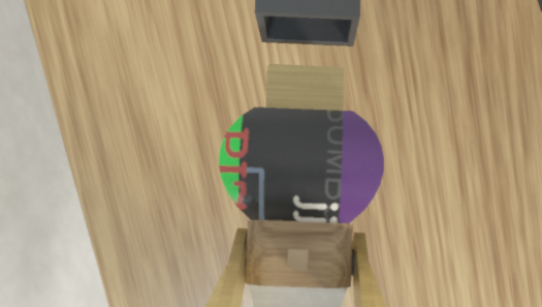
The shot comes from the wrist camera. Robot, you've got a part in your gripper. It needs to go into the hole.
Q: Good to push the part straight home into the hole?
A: Yes. It's lined up and straight, so push it straight in.

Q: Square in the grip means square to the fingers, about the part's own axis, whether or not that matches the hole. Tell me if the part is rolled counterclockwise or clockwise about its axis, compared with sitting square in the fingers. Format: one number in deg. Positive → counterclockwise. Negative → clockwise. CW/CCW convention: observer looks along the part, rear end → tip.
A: 0
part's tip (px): [306, 72]
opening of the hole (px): [307, 30]
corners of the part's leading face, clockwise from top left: [269, 63], [342, 67], [339, 81], [272, 78]
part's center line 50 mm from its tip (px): [298, 276]
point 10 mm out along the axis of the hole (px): [306, 70]
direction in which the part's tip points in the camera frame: [0.03, -1.00, 0.04]
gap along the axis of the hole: 10.7 mm
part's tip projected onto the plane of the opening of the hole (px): [307, 30]
